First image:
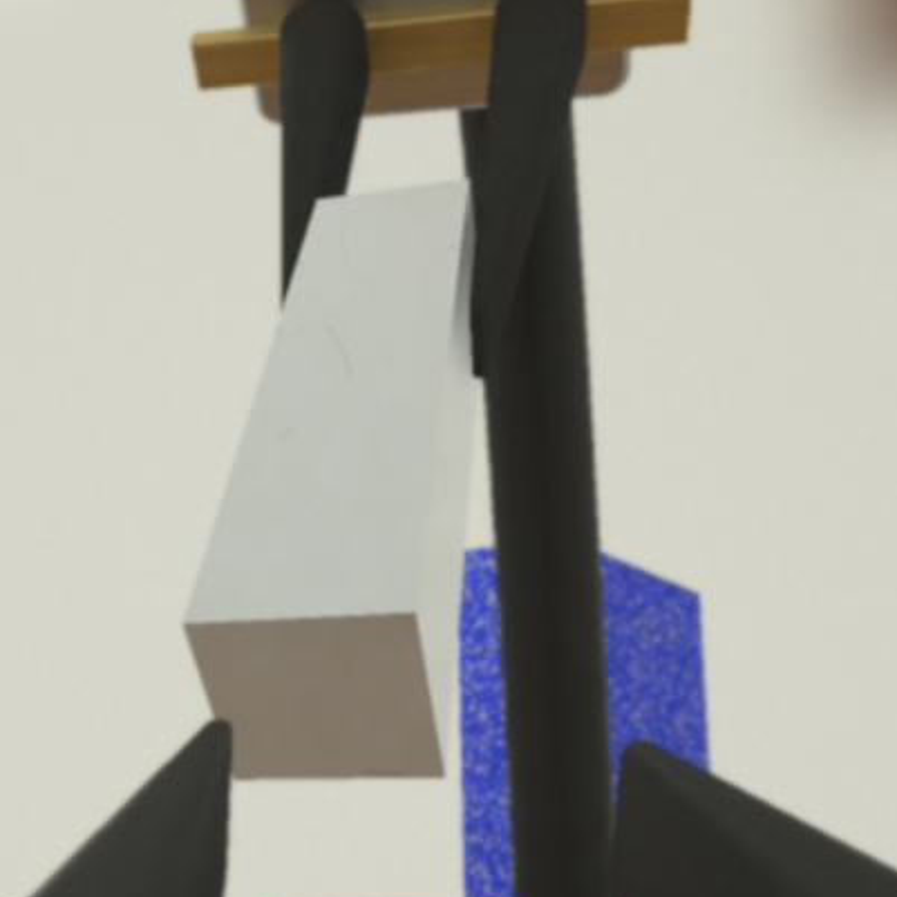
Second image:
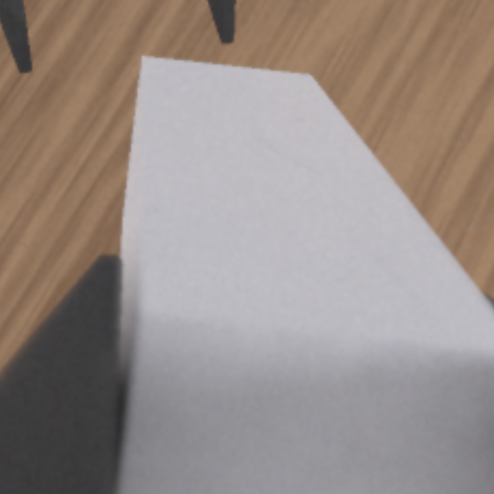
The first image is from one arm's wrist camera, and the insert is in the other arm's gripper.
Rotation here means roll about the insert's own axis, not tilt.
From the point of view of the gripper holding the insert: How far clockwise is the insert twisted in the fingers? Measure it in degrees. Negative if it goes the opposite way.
+4.1
